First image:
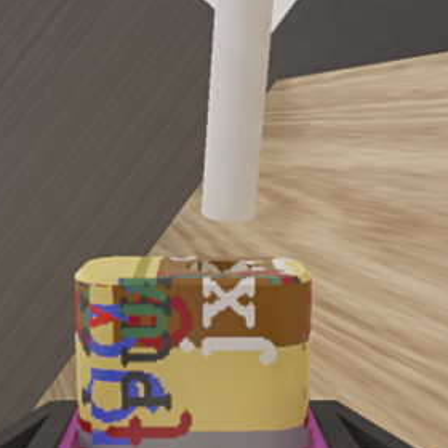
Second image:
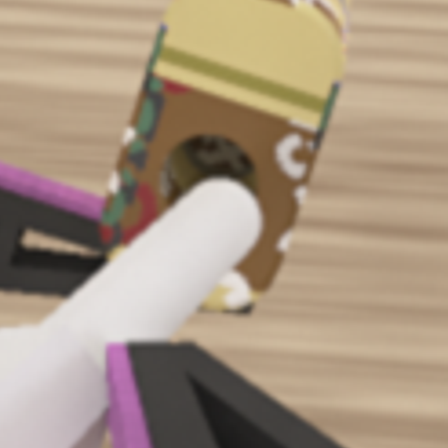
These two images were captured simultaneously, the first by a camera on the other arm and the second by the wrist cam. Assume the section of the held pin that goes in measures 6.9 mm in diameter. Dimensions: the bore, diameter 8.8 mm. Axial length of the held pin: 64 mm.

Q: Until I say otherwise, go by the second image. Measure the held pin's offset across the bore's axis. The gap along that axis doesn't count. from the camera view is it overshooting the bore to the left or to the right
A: to the right
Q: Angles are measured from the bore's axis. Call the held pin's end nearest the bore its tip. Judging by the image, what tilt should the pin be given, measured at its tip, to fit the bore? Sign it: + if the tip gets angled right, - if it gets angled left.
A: -9.9°
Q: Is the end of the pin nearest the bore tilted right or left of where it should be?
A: right
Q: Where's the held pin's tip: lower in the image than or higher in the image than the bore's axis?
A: lower
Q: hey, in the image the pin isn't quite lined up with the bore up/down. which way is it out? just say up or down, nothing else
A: down
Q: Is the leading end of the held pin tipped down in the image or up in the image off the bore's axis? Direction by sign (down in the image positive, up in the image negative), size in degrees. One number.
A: -0.6
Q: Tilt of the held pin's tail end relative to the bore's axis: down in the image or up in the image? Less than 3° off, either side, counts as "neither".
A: neither
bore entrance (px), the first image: (219,266)
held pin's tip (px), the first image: (228,214)
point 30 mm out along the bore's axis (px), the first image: (221,27)
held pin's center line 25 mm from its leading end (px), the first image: (243,16)
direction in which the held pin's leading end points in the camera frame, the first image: [-0.07, 0.95, 0.30]
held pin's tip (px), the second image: (221,219)
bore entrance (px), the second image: (208,181)
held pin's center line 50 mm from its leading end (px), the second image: (14,424)
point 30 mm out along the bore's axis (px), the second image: (173,275)
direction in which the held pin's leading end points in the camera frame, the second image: [0.37, -0.10, 0.93]
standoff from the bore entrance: 6.5 mm
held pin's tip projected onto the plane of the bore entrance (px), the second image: (227,201)
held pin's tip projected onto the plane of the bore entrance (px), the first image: (227,263)
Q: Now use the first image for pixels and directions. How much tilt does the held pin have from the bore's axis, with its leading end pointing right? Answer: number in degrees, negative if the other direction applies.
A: -3.8
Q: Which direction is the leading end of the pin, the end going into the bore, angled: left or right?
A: left
